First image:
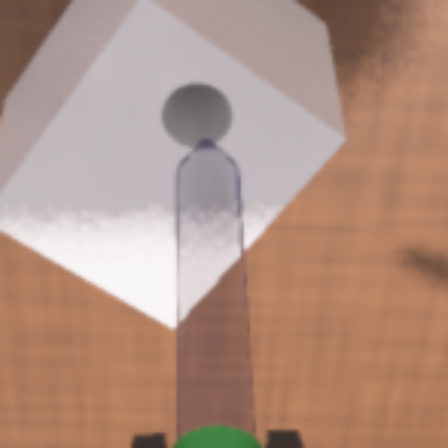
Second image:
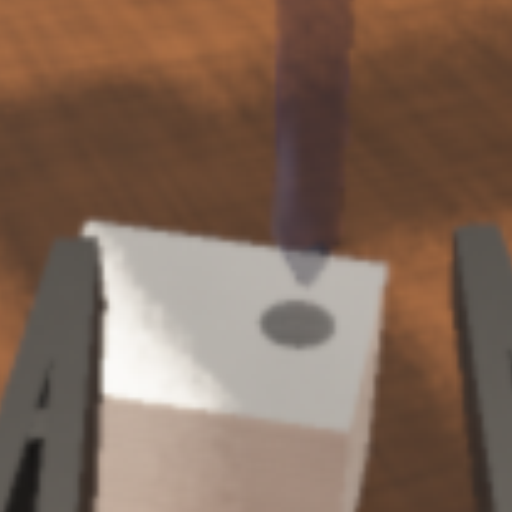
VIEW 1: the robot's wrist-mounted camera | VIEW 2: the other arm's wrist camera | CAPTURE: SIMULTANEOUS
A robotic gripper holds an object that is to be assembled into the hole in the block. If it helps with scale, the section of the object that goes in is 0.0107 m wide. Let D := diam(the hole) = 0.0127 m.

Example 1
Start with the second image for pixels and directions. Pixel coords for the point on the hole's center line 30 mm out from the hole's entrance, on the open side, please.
(307, 172)
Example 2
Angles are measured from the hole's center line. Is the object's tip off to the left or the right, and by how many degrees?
The right, 2°
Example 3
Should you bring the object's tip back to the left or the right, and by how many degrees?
The left, 2°
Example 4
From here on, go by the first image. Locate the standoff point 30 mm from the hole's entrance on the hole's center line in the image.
(198, 211)
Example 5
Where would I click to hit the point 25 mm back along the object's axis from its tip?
(209, 232)
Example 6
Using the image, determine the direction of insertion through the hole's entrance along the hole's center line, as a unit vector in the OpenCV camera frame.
[-0.03, -0.73, 0.69]
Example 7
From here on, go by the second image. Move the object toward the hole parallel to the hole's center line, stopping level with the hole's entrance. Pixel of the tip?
(302, 329)
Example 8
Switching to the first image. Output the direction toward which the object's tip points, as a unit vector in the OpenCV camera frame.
[-0.03, -0.75, 0.66]
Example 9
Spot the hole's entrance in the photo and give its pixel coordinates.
(197, 116)
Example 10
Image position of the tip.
(206, 145)
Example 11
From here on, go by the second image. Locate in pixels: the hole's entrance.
(297, 324)
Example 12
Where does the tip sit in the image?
(305, 281)
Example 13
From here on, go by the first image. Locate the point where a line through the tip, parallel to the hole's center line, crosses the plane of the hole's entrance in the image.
(206, 116)
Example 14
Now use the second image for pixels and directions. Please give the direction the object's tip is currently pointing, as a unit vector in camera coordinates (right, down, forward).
[-0.02, 0.77, 0.64]
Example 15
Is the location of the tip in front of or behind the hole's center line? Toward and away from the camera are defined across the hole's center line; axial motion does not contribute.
In front
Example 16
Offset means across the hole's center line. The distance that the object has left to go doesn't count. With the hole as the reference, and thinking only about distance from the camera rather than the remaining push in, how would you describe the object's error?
Closer to the camera than the target
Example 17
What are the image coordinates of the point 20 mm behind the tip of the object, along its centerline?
(309, 179)
